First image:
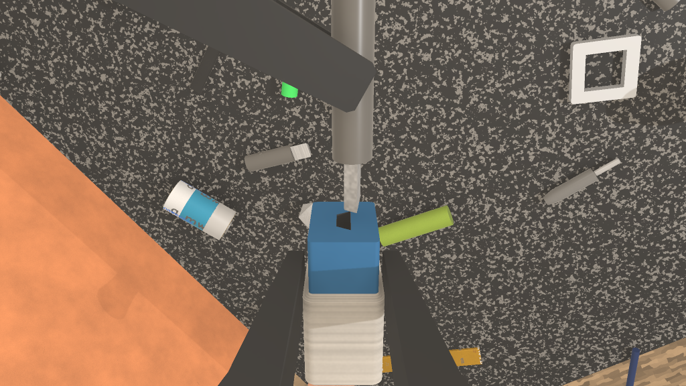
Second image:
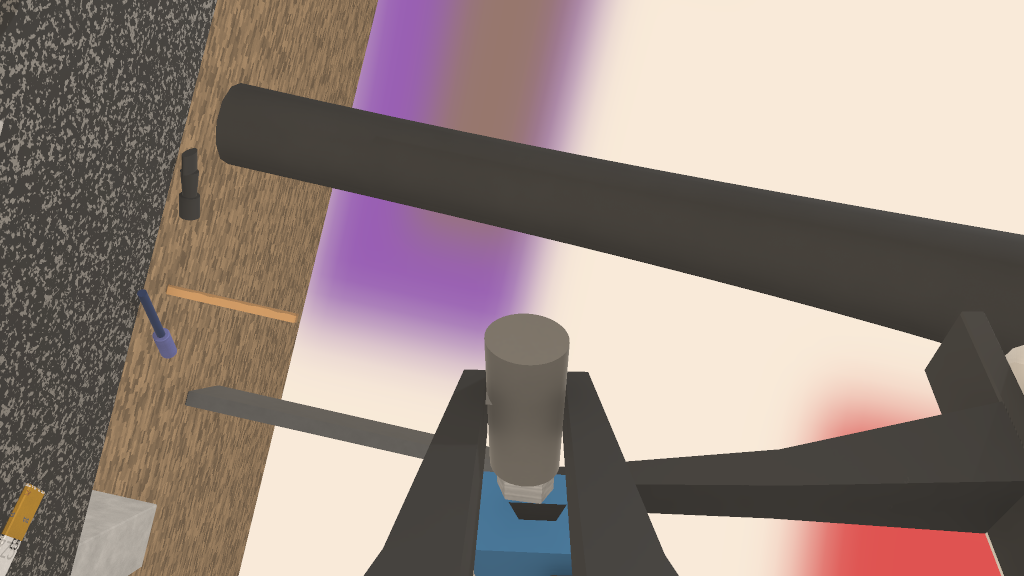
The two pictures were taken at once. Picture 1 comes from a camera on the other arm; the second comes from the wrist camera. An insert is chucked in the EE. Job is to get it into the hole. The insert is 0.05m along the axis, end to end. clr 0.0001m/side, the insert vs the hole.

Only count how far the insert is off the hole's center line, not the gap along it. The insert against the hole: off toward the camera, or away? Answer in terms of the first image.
away

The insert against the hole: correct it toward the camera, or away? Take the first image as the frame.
toward the camera

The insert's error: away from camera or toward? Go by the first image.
Away from the camera.

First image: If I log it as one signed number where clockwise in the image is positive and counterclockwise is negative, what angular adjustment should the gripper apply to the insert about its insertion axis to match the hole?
-6°

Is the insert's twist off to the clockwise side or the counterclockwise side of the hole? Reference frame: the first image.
clockwise

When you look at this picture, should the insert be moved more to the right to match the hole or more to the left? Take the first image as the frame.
left

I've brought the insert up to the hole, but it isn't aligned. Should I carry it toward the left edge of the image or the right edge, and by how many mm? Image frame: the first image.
The left edge, 2.1 mm

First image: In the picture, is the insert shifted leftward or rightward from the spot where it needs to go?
It's shifted rightward.
